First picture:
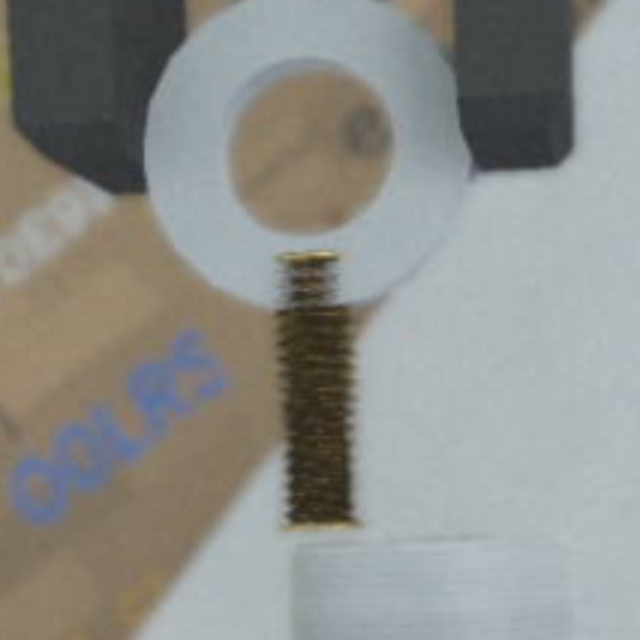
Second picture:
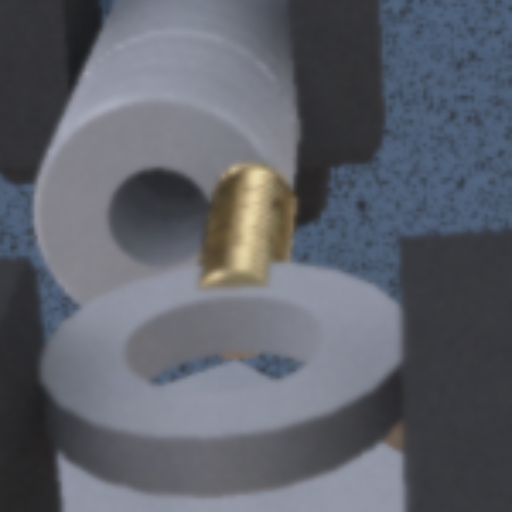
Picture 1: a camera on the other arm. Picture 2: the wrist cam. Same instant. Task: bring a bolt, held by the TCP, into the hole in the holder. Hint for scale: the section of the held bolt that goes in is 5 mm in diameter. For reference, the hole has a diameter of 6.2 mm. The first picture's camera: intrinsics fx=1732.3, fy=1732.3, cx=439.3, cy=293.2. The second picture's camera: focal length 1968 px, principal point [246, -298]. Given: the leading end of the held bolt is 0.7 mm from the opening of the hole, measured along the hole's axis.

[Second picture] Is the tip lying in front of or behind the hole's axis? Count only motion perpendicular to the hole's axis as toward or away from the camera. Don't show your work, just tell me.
in front
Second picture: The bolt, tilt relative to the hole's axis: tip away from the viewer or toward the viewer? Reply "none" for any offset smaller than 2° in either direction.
none
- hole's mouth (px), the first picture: [431, 539]
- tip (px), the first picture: [321, 530]
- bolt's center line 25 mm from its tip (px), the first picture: [306, 67]
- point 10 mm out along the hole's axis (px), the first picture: [423, 350]
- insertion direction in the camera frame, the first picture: [0.04, 0.99, -0.12]
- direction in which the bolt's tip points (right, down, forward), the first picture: [0.04, 0.99, -0.12]
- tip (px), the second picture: [253, 201]
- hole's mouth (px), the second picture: [159, 217]
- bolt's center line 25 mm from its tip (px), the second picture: [219, 421]
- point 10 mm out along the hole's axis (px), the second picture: [139, 294]
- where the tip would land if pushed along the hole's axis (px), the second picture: [254, 196]
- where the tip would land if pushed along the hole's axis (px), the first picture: [322, 543]
